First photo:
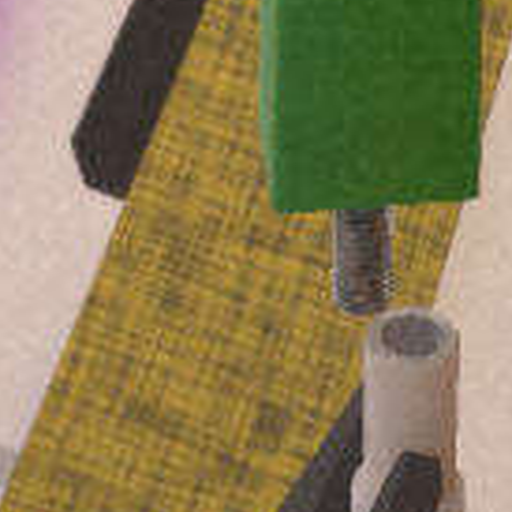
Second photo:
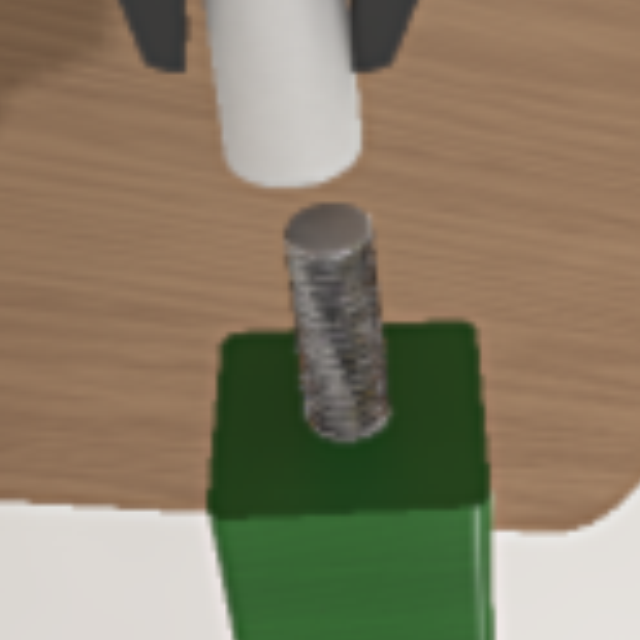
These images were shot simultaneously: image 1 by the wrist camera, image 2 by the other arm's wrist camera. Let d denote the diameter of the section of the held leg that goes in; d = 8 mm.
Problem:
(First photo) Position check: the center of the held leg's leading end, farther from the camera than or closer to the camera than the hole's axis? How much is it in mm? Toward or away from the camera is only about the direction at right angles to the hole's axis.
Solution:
farther, 2 mm

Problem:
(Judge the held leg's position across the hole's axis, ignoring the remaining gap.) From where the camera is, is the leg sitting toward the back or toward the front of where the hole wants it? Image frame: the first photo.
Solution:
back

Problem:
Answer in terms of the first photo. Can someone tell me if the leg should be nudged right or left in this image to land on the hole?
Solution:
It should be nudged right.

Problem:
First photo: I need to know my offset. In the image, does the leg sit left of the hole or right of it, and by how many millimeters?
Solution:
Left of it, 7 mm
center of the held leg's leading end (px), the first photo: (361, 299)
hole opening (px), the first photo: (412, 335)
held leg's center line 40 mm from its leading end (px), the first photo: (365, 15)
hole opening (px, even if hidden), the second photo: (293, 150)
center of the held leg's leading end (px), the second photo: (328, 227)
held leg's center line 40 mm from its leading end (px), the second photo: (363, 559)
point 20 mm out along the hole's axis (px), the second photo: (314, 326)
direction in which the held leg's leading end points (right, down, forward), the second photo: [-0.10, -0.86, -0.50]
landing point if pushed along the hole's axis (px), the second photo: (324, 190)
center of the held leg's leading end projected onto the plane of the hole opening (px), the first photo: (361, 325)

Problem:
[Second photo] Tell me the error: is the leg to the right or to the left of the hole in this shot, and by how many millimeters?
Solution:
To the right, 2 millimeters
